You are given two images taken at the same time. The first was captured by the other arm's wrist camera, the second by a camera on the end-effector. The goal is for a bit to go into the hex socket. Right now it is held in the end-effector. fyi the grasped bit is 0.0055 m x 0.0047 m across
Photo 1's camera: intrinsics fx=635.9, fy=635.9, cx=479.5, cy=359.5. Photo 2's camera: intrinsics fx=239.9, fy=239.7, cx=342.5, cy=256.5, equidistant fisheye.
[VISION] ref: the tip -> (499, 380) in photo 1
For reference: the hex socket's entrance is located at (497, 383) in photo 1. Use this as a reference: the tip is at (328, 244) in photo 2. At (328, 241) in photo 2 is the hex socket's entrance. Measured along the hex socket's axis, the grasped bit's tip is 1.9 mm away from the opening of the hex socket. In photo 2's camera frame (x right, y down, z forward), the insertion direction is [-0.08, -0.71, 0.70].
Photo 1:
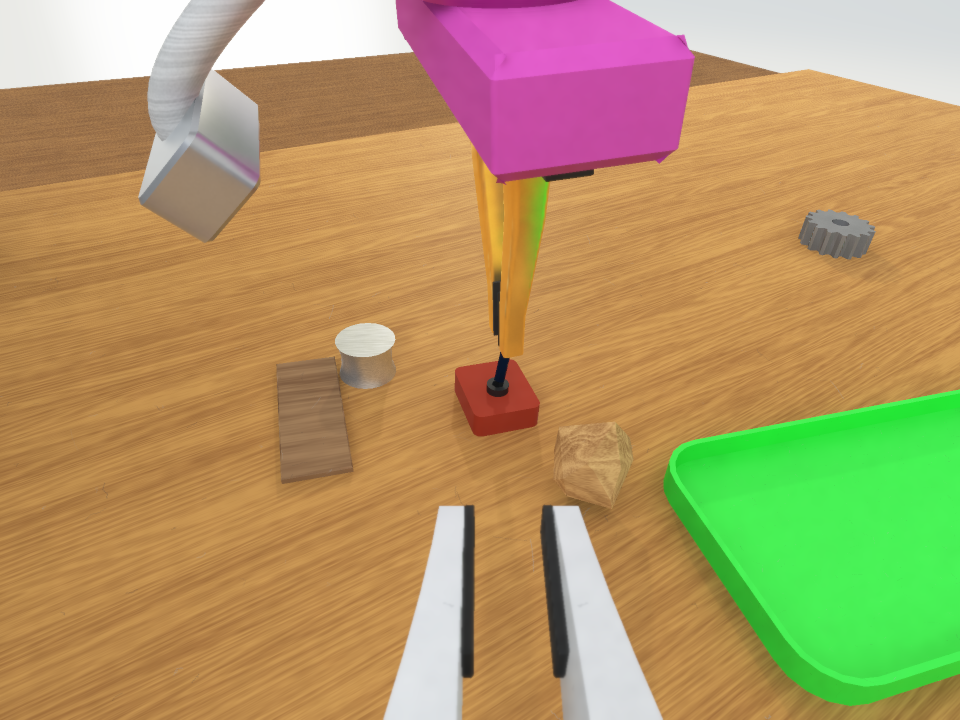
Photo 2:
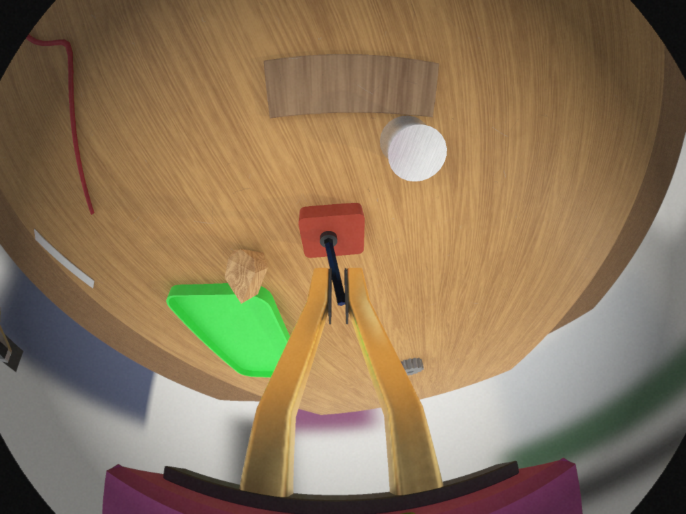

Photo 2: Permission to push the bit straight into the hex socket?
Not yet. Tilt the bit's rear end 7.7° left and 11.2° towards the camera, pivoting on its tip. Twist it 2.7° counterclockwise, as seen from its rear end. Shift the bit 1 mm towards the camera. Then push it straight in.
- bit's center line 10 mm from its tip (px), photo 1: (503, 362)
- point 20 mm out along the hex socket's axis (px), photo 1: (500, 350)
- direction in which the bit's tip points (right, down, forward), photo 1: [-0.19, 0.88, 0.43]
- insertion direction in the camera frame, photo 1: [-0.04, 0.80, 0.60]
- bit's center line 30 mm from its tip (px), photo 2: (338, 288)
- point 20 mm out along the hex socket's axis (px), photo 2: (329, 265)
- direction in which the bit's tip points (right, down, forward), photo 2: [-0.21, -0.82, 0.53]
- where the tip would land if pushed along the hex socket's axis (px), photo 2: (328, 242)
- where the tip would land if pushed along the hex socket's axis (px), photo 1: (499, 383)

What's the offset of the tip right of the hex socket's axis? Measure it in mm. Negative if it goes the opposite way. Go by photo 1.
1
